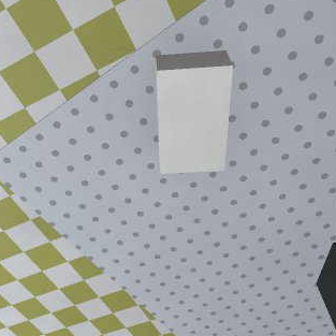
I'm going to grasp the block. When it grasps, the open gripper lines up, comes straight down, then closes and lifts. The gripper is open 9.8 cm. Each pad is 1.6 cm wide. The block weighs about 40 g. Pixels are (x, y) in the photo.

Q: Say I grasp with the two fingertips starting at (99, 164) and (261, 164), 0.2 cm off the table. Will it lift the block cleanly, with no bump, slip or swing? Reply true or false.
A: false
